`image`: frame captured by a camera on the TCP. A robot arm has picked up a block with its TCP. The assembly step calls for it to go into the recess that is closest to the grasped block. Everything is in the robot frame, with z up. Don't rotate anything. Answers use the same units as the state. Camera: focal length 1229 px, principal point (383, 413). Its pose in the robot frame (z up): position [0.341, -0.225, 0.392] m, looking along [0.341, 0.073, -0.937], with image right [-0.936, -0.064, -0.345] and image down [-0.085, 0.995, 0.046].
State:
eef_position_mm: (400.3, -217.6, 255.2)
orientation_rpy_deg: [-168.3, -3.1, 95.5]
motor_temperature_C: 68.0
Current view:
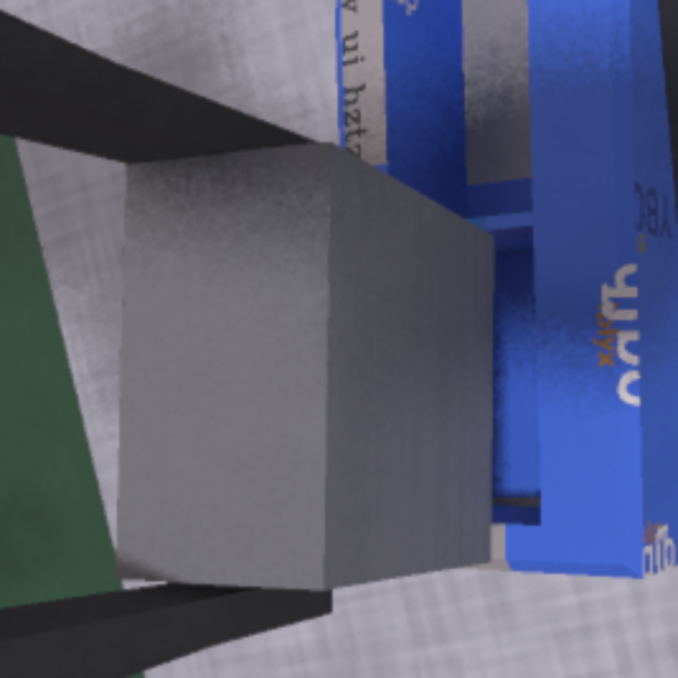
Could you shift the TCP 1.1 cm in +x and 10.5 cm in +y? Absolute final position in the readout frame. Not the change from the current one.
(411.3, -112.6, 255.2)
